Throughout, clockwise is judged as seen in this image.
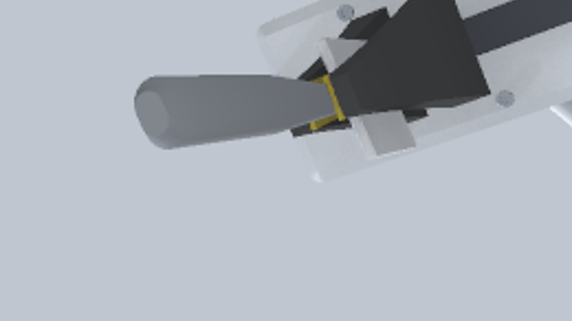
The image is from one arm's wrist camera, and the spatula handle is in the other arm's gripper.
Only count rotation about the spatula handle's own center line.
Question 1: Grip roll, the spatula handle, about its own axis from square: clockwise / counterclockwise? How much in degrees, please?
5° counterclockwise
